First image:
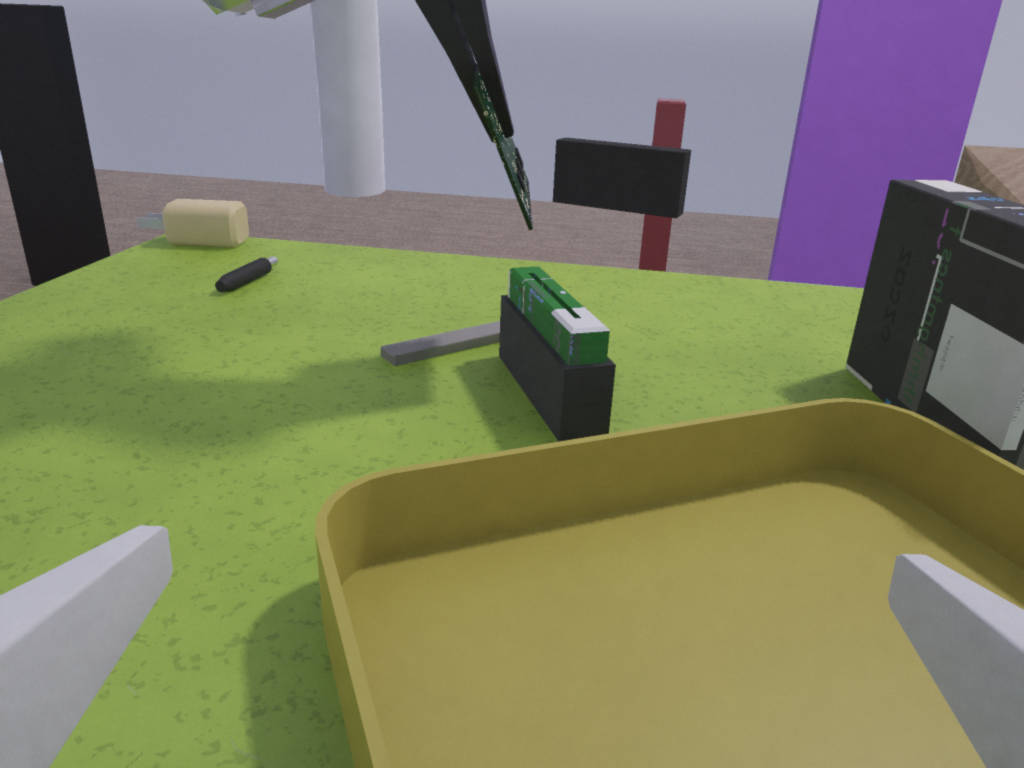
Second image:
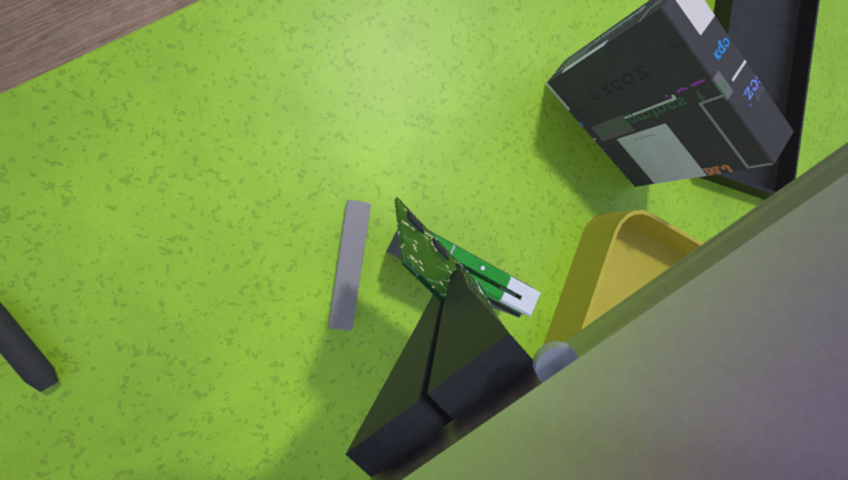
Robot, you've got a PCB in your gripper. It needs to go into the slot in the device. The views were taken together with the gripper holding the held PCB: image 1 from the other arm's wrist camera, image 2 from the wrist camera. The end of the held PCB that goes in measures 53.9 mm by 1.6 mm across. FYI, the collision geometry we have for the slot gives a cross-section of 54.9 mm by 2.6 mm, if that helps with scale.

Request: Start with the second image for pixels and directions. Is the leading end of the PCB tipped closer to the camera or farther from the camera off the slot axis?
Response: farther

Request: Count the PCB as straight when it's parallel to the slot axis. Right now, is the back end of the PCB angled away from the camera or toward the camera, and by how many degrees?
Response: Toward the camera, 6 degrees

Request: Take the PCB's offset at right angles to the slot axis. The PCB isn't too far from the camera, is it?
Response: No, it isn't.

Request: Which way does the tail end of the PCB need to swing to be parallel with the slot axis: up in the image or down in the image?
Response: up

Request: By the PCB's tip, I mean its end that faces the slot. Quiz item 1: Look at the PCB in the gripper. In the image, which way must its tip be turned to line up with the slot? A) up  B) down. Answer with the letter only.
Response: B

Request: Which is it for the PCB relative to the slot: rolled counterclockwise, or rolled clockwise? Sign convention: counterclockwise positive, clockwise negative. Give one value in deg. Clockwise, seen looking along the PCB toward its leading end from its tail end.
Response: -17

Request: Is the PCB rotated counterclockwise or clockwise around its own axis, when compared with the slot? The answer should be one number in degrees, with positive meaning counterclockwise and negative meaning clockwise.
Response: -17

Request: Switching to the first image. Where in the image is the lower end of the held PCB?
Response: [529, 204]

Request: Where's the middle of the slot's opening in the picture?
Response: [552, 293]

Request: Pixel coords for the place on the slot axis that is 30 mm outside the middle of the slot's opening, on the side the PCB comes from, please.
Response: [557, 214]

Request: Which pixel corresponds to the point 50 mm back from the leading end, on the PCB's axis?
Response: [482, 83]

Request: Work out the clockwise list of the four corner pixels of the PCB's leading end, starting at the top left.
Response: [525, 183], [528, 182], [533, 228], [529, 230]

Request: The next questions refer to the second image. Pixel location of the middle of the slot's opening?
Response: [479, 275]

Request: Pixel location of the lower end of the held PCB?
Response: [440, 245]

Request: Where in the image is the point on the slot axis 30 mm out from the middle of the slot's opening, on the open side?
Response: [510, 282]

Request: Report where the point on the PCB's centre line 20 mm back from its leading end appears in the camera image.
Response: [449, 268]

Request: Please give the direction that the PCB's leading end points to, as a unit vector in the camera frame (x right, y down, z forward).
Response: [-0.11, -0.39, 0.92]

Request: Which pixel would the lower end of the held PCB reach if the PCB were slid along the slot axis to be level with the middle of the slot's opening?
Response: [421, 244]

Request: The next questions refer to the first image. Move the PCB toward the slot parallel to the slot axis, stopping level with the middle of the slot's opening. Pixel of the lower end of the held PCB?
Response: [526, 268]

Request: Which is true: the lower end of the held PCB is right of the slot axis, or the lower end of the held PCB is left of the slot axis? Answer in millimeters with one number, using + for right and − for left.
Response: -11.1
